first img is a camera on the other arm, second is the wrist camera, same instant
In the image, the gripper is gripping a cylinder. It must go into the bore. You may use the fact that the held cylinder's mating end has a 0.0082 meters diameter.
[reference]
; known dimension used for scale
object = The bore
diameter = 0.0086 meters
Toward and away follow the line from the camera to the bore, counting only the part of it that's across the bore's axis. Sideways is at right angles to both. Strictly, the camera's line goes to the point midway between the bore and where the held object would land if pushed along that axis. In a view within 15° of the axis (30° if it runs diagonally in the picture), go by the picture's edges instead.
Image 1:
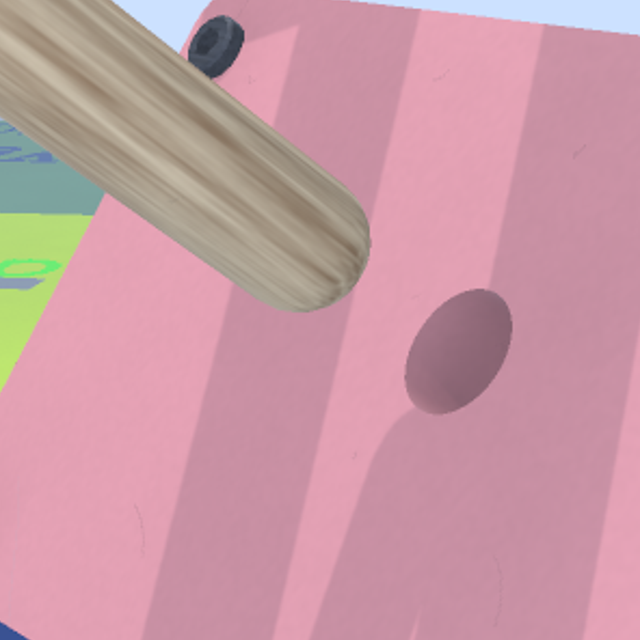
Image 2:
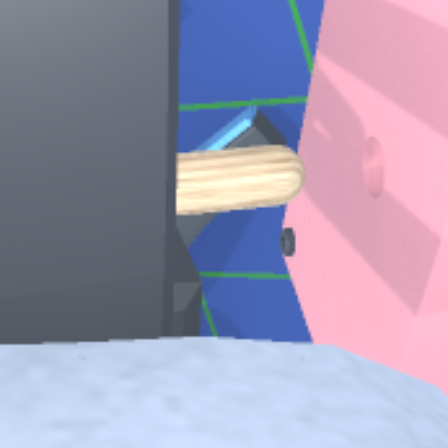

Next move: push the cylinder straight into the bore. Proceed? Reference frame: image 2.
Yes. It's lined up and straight, so push it straight in.
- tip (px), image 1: (344, 275)
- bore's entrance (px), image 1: (457, 351)
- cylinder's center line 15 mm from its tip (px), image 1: (163, 139)
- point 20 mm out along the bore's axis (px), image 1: (226, 195)
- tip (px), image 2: (303, 172)
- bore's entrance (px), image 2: (373, 167)
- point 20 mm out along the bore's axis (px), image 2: (234, 176)
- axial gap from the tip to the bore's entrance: 10.3 mm
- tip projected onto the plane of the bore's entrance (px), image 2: (373, 167)
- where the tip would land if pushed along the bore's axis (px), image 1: (457, 351)
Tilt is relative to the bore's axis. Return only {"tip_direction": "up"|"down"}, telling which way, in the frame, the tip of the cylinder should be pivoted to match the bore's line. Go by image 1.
{"tip_direction": "up"}
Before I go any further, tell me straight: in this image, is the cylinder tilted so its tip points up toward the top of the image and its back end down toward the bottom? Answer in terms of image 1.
No
